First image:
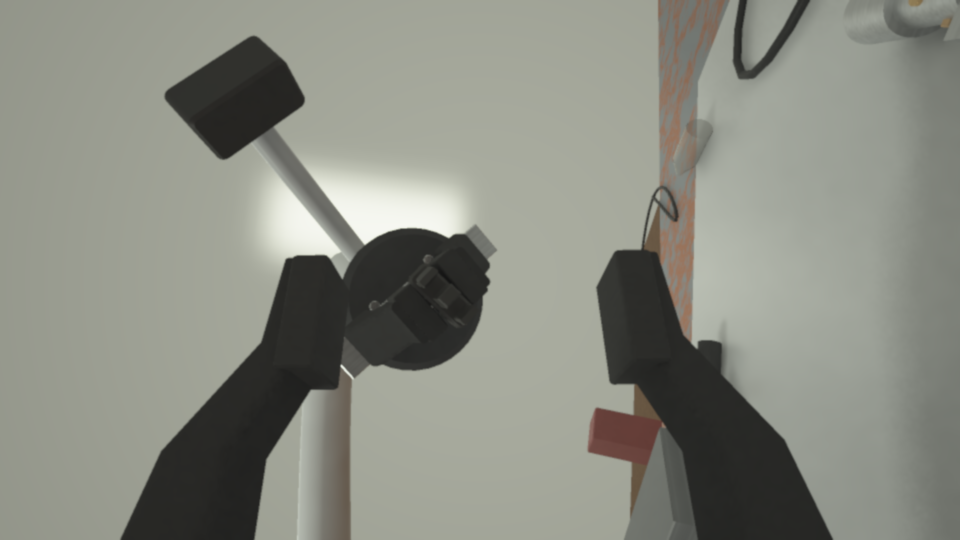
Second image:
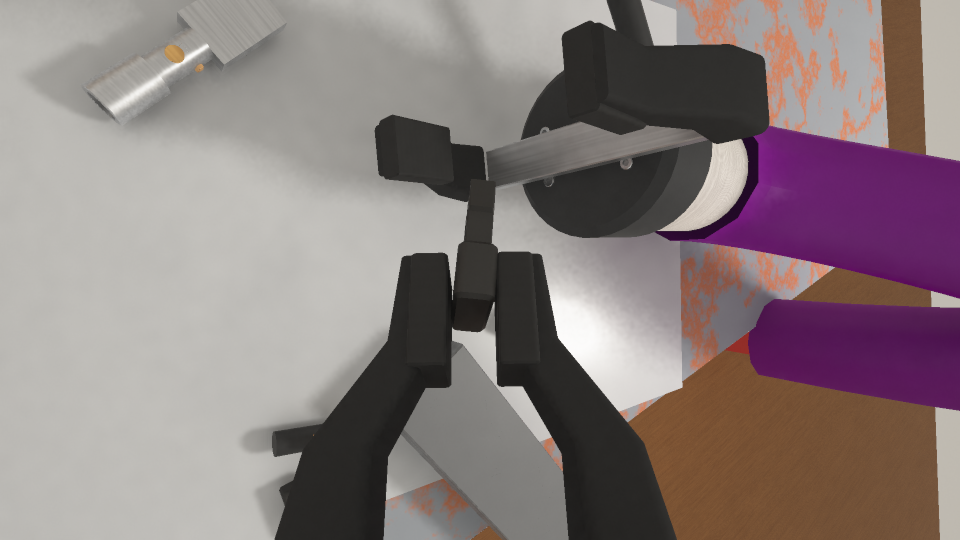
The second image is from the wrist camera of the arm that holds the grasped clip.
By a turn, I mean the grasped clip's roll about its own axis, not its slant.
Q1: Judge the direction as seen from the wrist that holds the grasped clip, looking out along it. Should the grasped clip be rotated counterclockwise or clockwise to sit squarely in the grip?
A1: counterclockwise
